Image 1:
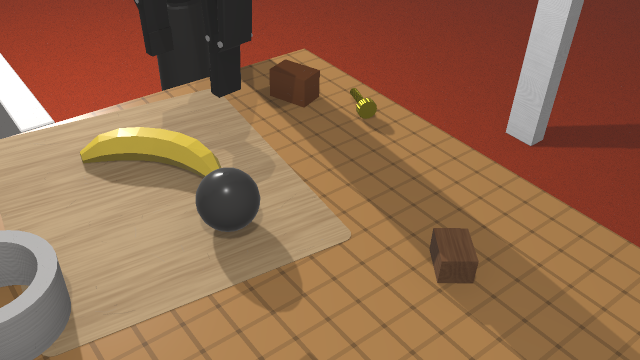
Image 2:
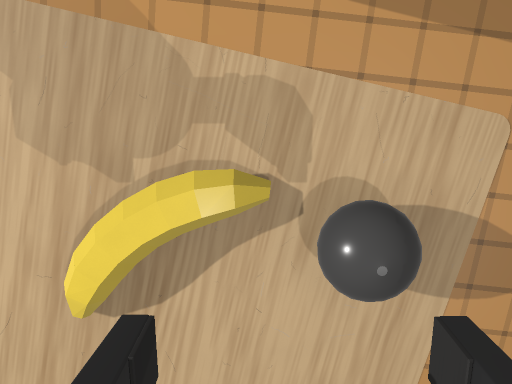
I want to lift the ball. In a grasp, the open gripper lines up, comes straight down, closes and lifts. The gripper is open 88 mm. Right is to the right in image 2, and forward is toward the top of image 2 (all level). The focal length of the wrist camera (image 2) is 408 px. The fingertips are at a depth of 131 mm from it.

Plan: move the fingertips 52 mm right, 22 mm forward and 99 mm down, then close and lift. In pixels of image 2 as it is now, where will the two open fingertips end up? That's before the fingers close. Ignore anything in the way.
[294, 204] and [456, 204]

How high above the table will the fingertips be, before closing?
38 mm

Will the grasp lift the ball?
No.

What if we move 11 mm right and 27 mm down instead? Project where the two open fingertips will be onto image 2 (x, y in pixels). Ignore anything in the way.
[201, 305] and [430, 306]

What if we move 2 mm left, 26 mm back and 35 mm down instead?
[176, 352] and [386, 353]

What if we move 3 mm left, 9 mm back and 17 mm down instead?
[160, 339] and [400, 340]
